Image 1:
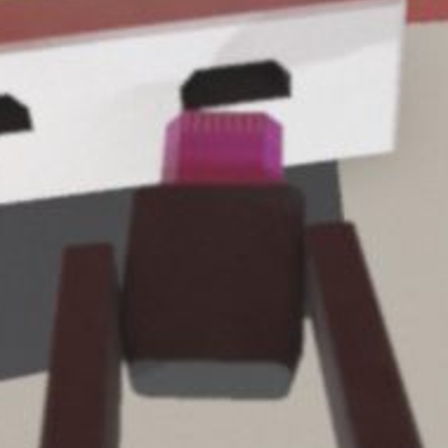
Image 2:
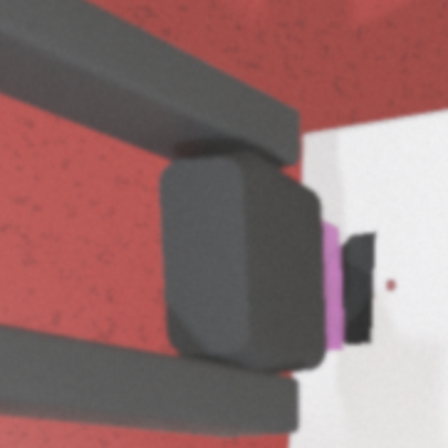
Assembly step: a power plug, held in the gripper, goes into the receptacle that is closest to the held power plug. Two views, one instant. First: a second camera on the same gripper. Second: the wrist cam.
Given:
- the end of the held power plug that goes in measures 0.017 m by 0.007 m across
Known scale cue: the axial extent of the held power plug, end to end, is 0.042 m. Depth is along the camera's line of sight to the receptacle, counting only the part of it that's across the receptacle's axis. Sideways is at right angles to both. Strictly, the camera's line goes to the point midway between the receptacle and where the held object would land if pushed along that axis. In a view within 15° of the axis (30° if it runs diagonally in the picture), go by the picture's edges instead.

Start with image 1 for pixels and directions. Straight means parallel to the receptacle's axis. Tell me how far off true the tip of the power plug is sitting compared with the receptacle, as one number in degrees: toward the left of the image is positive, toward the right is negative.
-14°
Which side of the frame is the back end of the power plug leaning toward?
Left
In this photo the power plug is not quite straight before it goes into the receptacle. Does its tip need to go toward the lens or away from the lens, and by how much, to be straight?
Away from the lens, 11°
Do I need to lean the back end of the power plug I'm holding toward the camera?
Yes.
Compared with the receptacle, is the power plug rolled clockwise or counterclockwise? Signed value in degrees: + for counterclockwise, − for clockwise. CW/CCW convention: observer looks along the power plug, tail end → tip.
0
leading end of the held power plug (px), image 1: (224, 127)
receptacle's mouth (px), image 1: (235, 84)
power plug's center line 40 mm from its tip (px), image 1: (209, 367)
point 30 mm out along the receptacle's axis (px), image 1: (271, 202)
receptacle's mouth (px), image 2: (353, 289)
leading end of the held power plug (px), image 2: (318, 290)
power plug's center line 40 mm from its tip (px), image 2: (210, 259)
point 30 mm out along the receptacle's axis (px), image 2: (240, 223)
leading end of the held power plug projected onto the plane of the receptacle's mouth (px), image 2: (353, 310)
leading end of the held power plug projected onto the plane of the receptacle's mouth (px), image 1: (214, 88)
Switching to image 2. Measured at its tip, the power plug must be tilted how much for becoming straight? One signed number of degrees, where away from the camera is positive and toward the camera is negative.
-18°
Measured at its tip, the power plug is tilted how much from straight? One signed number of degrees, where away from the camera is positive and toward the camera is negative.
+18°
